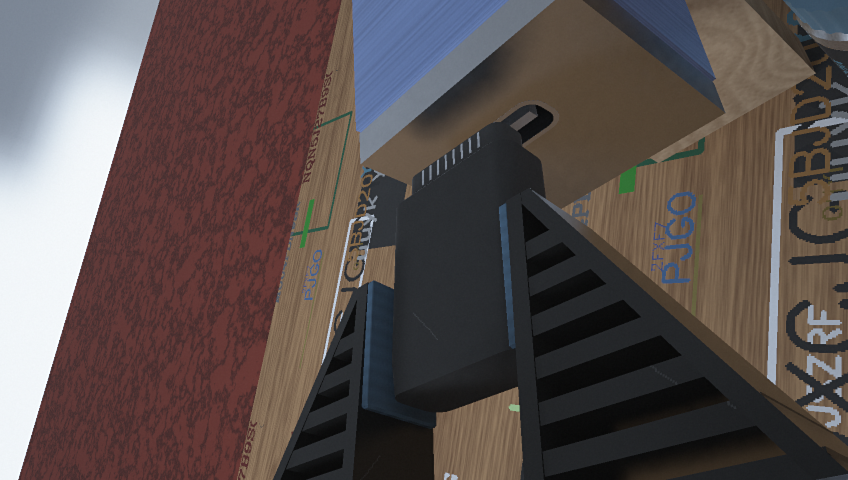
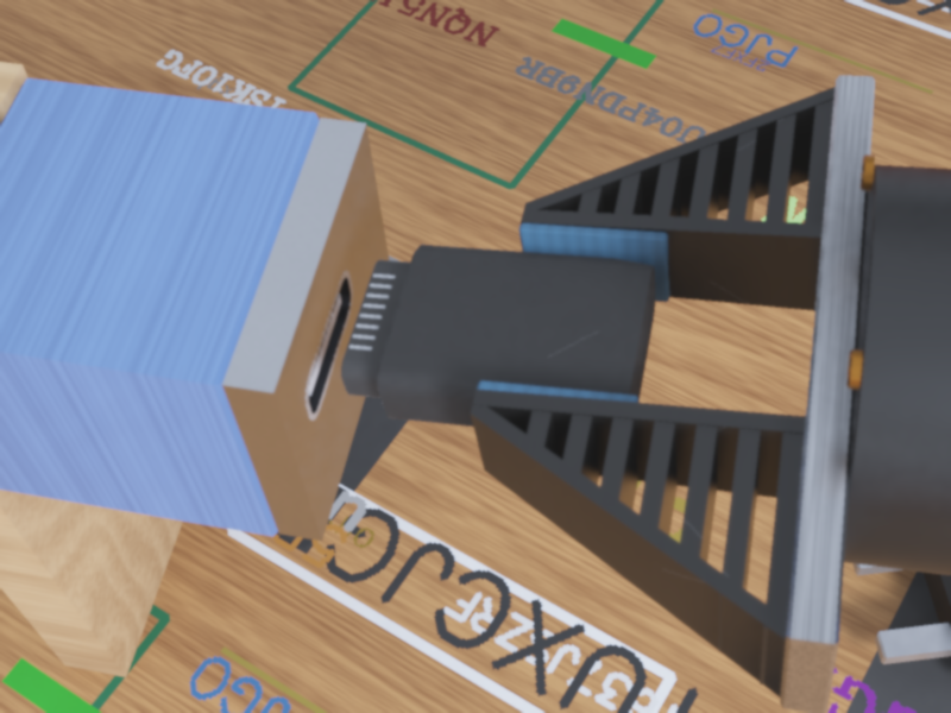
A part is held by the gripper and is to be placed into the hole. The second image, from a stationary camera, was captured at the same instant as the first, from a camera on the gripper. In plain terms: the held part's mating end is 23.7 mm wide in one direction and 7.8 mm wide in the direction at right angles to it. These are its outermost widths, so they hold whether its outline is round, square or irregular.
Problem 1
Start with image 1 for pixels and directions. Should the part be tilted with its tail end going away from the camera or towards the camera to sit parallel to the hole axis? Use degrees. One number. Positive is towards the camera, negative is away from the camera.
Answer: -4
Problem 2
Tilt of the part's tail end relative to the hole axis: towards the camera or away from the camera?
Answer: towards
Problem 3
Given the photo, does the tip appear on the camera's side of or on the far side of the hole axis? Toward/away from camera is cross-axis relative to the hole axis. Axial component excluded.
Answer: camera's side
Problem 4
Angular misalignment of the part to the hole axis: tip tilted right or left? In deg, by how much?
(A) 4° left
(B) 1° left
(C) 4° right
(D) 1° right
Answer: C
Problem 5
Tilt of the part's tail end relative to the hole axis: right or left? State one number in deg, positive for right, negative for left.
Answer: -4
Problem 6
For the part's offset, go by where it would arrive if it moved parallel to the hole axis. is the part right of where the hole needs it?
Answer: no
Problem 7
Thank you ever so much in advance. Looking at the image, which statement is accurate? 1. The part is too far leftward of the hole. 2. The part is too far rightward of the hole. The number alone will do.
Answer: 1
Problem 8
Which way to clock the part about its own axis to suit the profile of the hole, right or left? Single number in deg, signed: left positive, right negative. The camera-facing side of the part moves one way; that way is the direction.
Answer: 3
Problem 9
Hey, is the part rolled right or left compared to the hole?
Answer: right
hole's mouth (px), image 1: (498,142)
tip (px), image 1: (464,159)
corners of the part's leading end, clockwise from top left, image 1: (406,180), (498,116), (527,137), (435,196)
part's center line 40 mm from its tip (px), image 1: (473,359)
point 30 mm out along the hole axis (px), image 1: (520,277)
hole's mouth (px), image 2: (330,344)
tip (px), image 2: (363,325)
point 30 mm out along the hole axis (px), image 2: (509,370)
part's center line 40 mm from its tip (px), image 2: (616,348)
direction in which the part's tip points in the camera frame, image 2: [-0.97, -0.09, 0.24]
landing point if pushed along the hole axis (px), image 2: (319,319)
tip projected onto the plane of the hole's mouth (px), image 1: (460,129)
